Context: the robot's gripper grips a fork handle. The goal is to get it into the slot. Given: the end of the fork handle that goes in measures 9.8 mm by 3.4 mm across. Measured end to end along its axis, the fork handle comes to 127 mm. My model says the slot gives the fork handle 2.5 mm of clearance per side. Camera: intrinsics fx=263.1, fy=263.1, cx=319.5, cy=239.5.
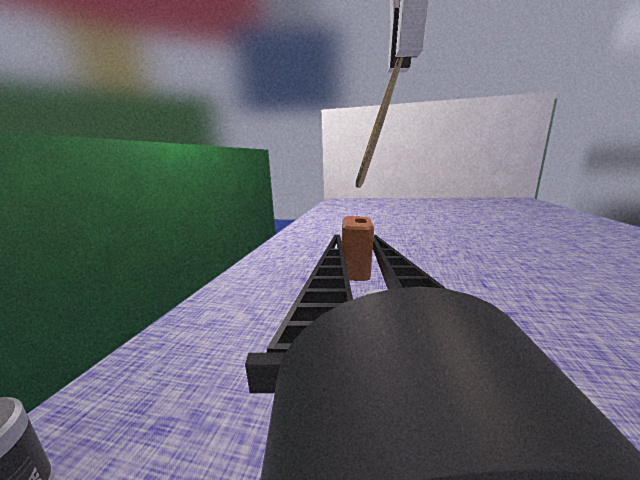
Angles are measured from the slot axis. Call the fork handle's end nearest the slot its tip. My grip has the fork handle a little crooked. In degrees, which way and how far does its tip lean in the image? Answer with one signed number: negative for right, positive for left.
15°
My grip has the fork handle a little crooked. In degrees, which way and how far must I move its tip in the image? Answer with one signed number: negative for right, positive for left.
-15°
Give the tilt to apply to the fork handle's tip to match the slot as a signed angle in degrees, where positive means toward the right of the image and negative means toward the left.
+15°
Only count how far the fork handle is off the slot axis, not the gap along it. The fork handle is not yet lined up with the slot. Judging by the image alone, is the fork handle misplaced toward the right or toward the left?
Toward the left
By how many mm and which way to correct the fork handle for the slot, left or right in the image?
3 mm right
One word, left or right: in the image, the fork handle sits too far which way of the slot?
left
